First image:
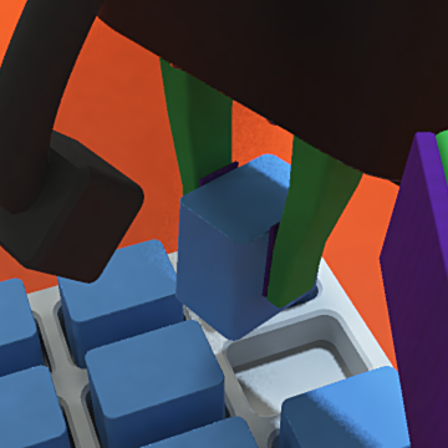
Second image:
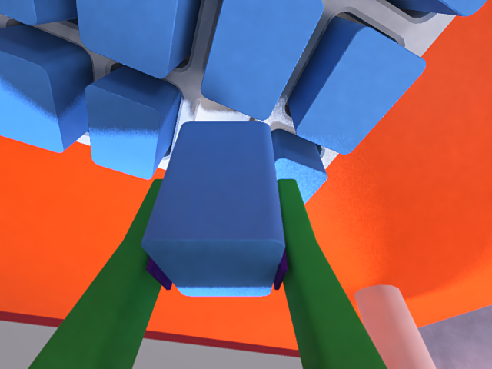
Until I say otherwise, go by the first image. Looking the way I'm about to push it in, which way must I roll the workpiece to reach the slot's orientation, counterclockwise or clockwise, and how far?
Clockwise, 22°.

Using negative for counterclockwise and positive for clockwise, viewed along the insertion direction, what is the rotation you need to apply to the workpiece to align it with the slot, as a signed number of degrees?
+22°

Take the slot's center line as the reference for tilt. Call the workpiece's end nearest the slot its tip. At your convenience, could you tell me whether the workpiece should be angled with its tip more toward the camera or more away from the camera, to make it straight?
Away

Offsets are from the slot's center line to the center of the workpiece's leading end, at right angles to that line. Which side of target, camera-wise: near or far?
Near.

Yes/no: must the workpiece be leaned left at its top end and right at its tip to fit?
yes

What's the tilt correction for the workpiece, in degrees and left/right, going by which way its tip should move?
3° right

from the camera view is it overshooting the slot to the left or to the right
to the left
